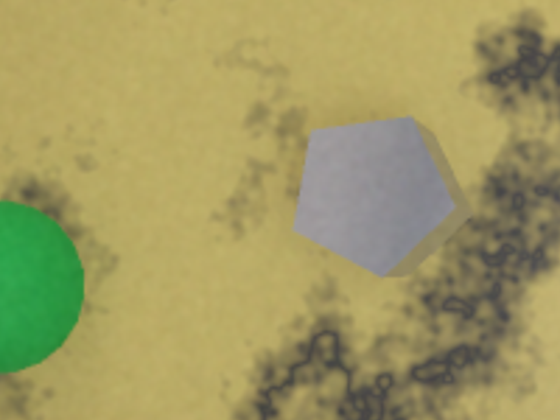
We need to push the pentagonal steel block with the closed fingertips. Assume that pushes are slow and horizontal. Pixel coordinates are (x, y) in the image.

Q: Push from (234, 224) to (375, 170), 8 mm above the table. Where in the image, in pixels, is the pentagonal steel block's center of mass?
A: (385, 196)

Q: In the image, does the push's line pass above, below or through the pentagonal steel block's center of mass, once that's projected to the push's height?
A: Above it

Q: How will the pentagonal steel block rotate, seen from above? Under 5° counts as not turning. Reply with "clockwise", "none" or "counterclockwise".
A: clockwise
